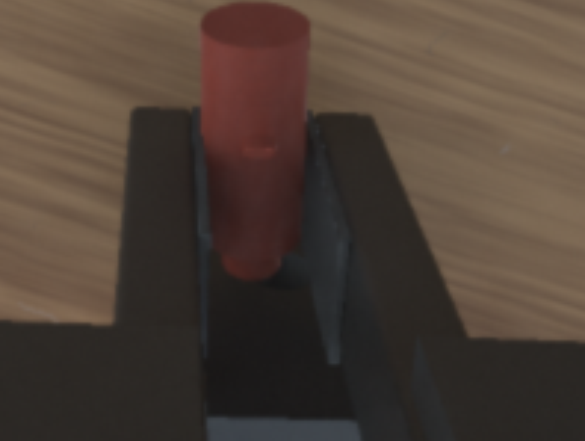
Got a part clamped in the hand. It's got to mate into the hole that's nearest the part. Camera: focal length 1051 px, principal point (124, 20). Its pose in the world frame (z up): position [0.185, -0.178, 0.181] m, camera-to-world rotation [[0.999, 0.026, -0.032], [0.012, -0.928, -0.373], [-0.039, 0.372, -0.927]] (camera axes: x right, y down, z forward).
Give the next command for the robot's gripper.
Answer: Swing the part's tail end 4 degrees further from the camera, pivoting on its tip. Shift the part 4.3 mm to the right and 3.3 mm further from the camera. Then push it straight in.
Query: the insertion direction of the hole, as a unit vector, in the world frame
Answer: [0.02, -1.00, 0.00]
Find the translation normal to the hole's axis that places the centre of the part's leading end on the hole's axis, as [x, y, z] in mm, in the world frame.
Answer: [4.7, 0.1, -2.7]
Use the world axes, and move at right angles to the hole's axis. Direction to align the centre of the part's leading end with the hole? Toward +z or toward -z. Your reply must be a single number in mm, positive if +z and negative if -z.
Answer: -2.7
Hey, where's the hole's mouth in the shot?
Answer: (281, 270)
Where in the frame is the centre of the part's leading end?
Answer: (251, 261)
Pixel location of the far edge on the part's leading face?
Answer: (252, 244)
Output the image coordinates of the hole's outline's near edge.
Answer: (280, 290)
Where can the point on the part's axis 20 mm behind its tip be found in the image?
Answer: (252, 140)
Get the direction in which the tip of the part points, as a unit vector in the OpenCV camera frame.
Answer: [0.04, 0.90, 0.43]
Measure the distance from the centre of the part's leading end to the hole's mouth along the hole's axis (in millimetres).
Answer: 3.3
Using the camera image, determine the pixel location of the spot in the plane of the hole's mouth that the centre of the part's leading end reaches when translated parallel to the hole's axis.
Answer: (250, 281)
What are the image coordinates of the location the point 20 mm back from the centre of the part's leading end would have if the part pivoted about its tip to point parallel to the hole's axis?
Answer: (256, 135)
